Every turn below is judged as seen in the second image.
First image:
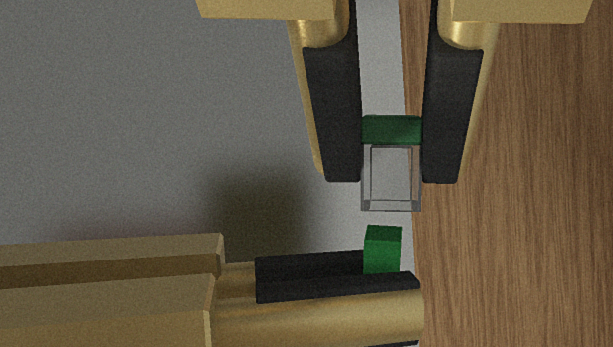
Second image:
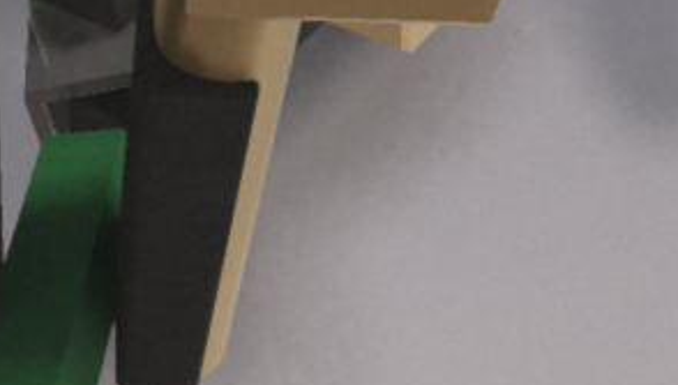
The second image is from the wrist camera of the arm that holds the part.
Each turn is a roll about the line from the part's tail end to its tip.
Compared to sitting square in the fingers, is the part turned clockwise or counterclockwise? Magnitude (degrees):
19 degrees counterclockwise
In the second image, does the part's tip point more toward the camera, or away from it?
Away
